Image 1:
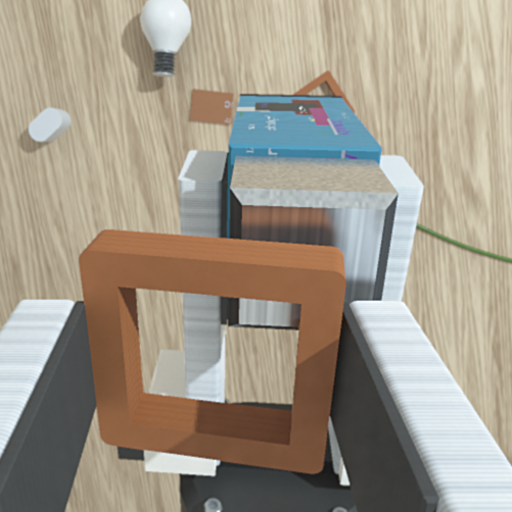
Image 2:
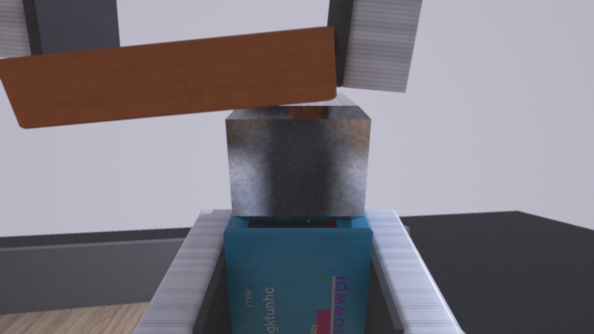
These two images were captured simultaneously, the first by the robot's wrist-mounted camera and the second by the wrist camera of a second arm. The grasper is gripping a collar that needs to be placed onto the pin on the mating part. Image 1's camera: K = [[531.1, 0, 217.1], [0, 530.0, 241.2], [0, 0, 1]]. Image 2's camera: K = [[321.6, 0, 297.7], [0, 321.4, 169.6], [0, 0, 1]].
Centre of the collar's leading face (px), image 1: (216, 339)
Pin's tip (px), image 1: (307, 270)
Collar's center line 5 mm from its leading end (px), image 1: (210, 358)
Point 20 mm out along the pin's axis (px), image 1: (320, 343)
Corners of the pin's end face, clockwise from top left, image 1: (242, 204), (385, 209), (368, 330), (238, 324)
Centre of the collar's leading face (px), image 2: (213, 94)
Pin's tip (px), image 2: (298, 98)
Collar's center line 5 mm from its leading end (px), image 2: (208, 63)
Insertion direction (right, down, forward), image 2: [0.00, 0.94, 0.33]
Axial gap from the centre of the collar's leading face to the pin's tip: 2.2 mm
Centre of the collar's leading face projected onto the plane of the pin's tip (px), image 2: (214, 107)
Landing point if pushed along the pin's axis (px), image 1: (217, 332)
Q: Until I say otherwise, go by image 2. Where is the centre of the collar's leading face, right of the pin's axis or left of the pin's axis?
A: Left
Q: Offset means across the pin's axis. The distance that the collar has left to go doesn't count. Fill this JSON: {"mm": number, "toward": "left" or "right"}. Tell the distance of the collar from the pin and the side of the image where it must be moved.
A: {"mm": 15.8, "toward": "right"}
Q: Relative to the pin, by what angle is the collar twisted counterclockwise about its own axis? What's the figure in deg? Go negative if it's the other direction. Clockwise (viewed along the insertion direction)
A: 0
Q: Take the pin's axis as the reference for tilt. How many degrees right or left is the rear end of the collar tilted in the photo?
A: 5° left.
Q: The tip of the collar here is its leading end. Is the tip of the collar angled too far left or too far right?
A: Too far right
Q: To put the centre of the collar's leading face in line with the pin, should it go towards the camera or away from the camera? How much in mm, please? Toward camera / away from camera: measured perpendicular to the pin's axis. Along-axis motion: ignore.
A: Away, 10.9 mm
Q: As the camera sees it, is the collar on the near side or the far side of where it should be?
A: the near side
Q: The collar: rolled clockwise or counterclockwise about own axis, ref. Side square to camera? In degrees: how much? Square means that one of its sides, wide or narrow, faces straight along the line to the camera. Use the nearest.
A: Clockwise, 15 deg
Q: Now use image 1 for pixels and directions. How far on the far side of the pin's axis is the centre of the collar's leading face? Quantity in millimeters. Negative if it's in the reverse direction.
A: 12.1
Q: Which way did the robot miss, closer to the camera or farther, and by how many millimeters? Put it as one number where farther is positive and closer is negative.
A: +12.1 mm
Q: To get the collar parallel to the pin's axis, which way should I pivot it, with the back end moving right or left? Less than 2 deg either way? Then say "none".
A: Right
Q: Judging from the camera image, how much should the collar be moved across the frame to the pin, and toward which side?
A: 14.8 mm toward the right
